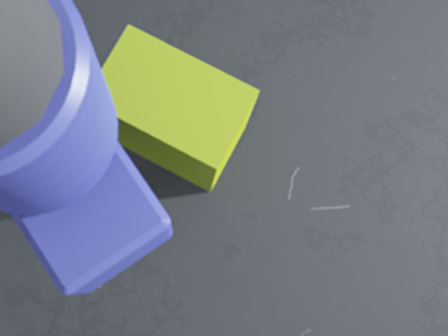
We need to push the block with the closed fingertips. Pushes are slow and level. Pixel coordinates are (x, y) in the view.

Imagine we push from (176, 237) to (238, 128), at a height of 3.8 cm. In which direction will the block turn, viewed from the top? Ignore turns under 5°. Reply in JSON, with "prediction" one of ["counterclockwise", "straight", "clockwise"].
{"prediction": "counterclockwise"}

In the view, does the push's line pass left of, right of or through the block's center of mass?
Right of it

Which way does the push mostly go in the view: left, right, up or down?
up
